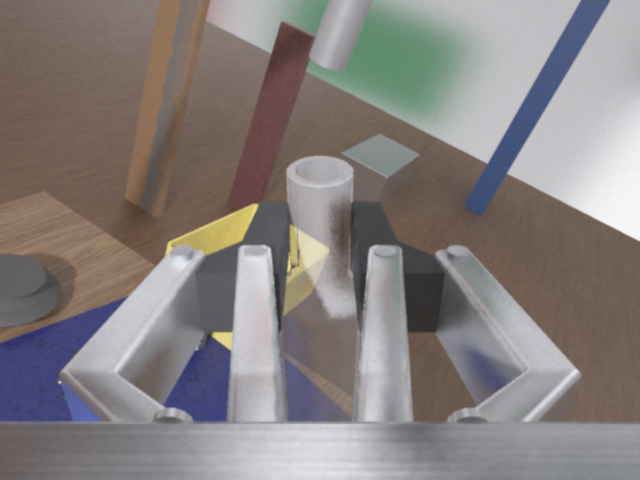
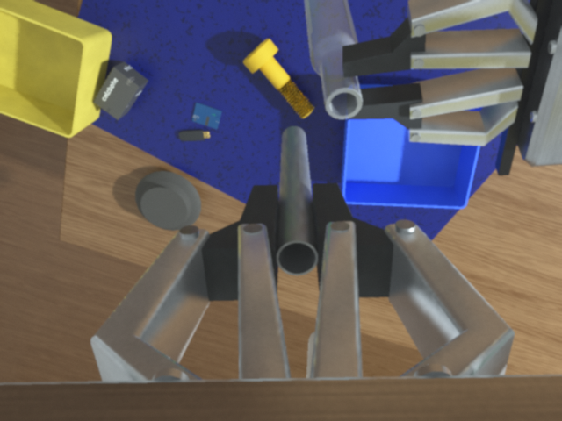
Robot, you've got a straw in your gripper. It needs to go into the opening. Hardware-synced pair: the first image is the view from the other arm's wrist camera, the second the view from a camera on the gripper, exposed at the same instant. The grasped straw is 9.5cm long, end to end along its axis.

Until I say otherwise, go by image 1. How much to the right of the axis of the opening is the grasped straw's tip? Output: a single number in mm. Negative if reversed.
1.7
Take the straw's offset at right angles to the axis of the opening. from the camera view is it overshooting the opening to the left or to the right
to the right
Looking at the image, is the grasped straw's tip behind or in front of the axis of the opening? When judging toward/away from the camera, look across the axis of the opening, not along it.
behind
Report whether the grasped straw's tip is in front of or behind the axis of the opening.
behind
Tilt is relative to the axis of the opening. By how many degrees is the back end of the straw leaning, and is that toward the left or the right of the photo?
21°, toward the right.
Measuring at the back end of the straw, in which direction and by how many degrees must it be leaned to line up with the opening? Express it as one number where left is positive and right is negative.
+21°
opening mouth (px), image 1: (319,169)
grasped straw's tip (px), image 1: (327,62)
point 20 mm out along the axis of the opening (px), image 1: (319,93)
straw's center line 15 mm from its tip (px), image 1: (348,7)
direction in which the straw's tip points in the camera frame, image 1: [-0.35, 0.75, 0.56]
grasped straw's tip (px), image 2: (293,137)
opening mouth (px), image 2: (343,104)
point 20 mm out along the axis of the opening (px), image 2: (348,131)
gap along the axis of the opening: 20.5 mm
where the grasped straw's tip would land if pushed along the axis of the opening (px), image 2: (292,109)
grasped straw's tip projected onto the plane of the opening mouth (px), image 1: (326,133)
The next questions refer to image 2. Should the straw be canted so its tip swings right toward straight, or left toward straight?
Right
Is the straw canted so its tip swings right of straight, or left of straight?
Left
